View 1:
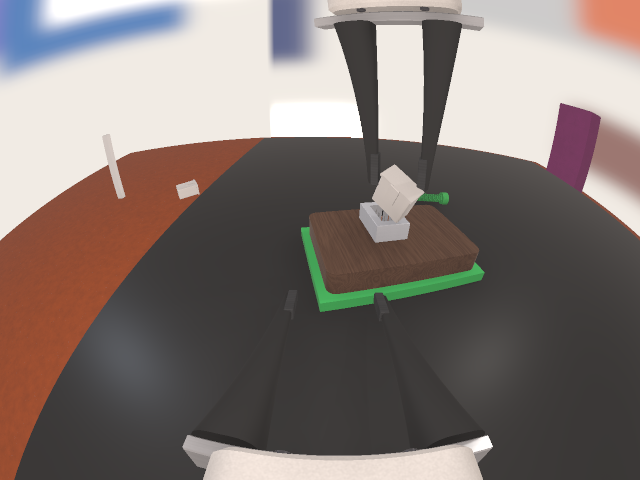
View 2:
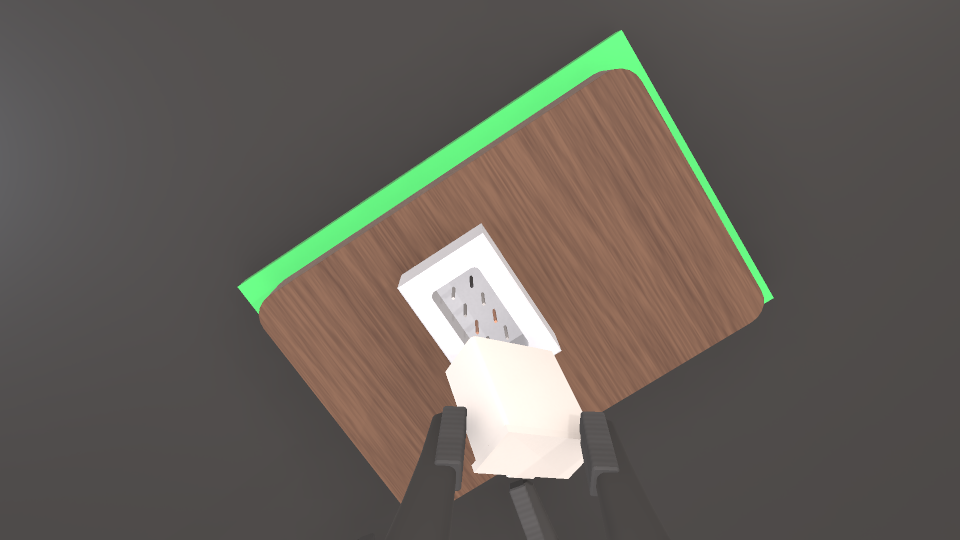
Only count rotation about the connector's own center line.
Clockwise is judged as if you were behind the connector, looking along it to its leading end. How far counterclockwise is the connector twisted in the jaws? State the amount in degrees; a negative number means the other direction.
-30.9
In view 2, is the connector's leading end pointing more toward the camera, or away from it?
Away
